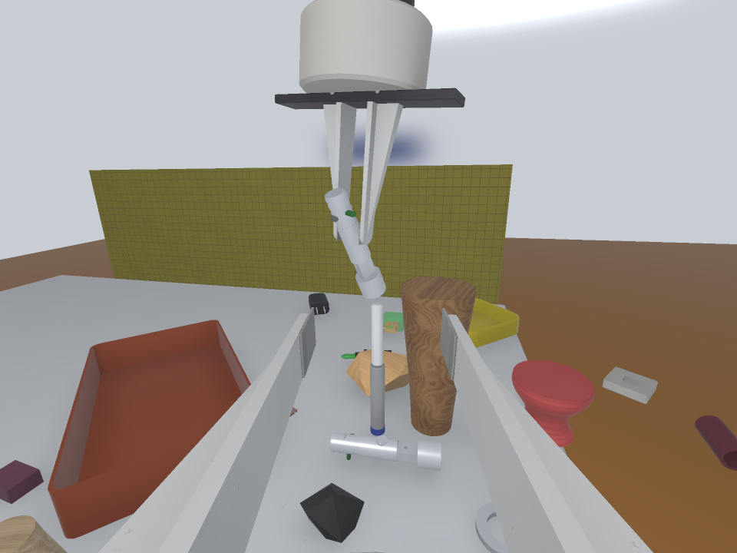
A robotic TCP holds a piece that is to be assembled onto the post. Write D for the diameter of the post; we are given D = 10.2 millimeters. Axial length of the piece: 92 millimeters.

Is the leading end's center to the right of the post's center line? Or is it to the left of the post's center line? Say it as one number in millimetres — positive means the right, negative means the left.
-2.5

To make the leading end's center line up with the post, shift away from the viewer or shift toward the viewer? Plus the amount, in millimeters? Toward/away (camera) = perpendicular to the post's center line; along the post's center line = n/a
Can't tell exactly from this view: probably between 9.0 mm toward and 1.0 mm away. A closer look or another angle would help.

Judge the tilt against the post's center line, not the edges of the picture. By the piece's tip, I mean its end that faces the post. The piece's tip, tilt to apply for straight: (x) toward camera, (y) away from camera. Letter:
x

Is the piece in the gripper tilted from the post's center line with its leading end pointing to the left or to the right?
Right

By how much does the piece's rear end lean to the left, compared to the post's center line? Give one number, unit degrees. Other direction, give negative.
+17.1

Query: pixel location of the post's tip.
x=377, y=303

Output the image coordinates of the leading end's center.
x=374, y=290

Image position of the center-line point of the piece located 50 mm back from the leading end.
x=354, y=242

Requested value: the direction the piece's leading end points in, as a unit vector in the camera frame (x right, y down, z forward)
[0.31, 0.76, 0.57]

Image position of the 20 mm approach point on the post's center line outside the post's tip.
x=377, y=281

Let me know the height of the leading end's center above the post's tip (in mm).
11.4 mm

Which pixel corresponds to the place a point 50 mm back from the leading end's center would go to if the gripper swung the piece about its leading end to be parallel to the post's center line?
x=374, y=231

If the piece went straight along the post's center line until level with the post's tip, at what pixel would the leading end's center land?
x=374, y=303

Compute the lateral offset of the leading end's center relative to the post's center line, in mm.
2.7 mm
